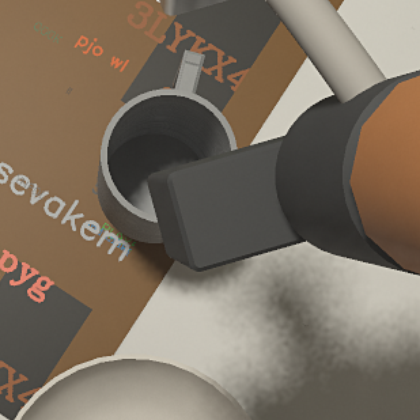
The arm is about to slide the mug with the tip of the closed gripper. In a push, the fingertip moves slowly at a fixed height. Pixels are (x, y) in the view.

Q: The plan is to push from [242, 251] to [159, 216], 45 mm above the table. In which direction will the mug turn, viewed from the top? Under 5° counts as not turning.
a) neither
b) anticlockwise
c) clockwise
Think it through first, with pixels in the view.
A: In the view, it goes mostly left.
The center of mass is at [162, 164].
The push's line passes below the center of mass.
Pushing left, below the center of mass, turns it clockwise.
Answer: c
